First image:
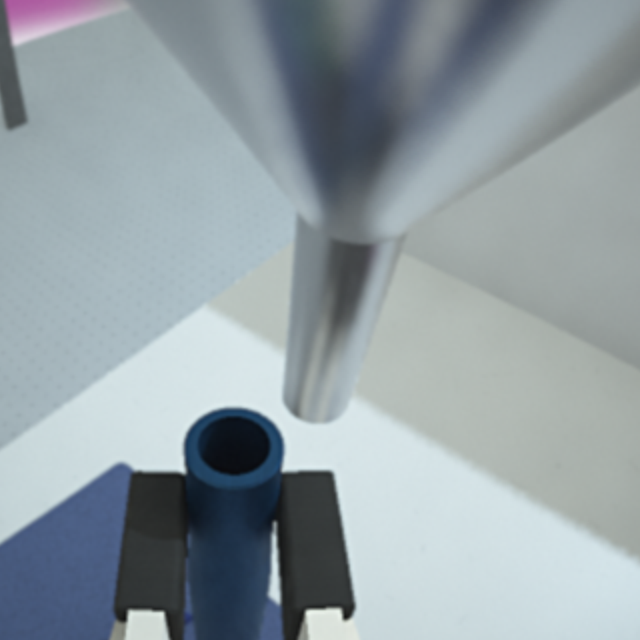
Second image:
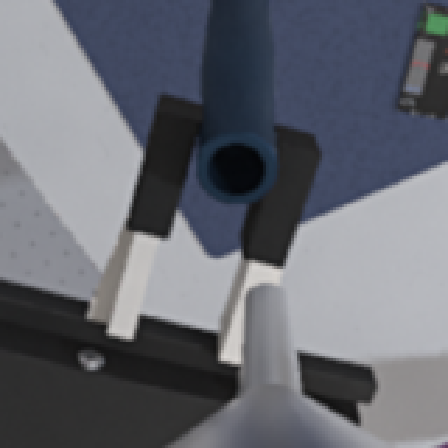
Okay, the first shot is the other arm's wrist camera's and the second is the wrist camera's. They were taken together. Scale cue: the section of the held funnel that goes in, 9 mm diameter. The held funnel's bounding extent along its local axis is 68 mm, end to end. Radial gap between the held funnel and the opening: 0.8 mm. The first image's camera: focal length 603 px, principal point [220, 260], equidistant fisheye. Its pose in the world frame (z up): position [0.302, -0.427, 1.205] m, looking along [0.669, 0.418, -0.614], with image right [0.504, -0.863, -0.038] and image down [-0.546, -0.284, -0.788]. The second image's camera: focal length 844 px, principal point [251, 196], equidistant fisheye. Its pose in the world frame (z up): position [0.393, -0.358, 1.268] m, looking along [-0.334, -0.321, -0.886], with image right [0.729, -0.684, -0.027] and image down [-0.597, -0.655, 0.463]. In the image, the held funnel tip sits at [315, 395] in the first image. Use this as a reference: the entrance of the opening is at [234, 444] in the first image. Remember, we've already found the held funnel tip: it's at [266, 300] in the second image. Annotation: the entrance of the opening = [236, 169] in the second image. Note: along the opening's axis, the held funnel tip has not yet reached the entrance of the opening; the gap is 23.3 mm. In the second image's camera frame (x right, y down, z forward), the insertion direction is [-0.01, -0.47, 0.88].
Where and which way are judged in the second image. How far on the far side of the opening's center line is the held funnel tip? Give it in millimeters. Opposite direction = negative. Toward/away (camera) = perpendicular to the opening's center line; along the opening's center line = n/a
11.9
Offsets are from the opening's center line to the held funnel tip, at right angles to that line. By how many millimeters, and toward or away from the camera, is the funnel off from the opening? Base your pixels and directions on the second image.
11.9 mm away from the camera.
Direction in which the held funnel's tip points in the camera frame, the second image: [-0.01, -0.51, 0.86]
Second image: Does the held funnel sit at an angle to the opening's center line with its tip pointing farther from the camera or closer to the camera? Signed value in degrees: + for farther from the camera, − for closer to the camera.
-2.7
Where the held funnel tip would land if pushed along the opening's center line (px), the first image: [294, 503]
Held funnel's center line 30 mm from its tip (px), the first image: [366, 140]
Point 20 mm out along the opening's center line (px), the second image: [235, 226]
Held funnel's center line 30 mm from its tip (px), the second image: [272, 438]
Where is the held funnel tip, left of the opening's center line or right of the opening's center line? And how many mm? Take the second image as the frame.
Right, 4.7 mm
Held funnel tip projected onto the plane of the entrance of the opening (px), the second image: [263, 227]
